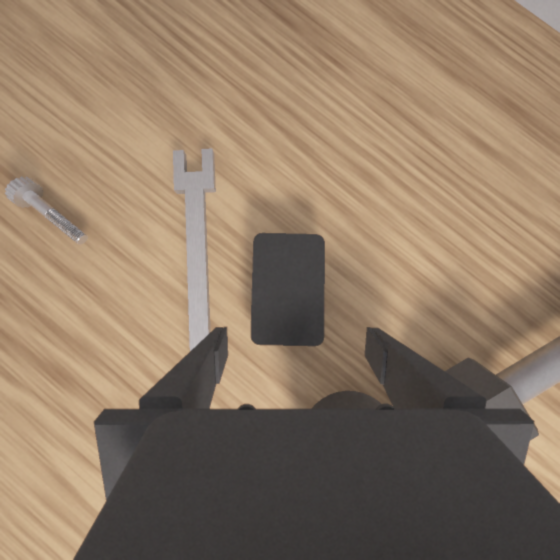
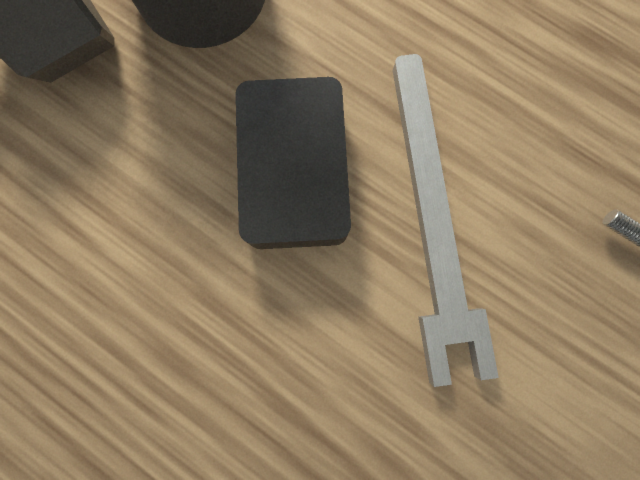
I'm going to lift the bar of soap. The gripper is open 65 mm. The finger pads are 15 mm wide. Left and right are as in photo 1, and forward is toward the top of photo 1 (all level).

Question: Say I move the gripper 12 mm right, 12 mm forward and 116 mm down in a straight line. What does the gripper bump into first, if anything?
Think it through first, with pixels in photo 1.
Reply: Path of the gripper's tip: (296, 341) to (302, 314)
Height above the table: 111 mm to -5 mm
After 84 mm, a finger hits the bar of soap at (256, 328).
Answer: The bar of soap
